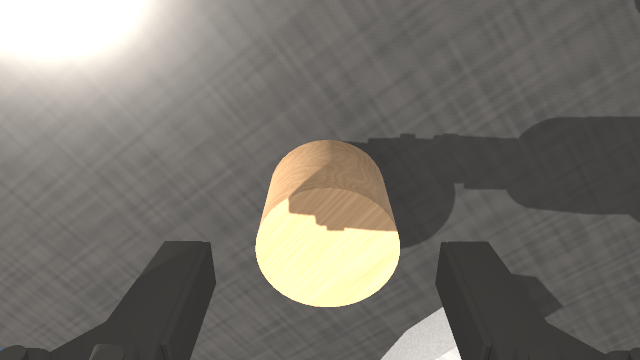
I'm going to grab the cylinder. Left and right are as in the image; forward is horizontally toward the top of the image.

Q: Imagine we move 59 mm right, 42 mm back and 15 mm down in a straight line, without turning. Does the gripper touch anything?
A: No.
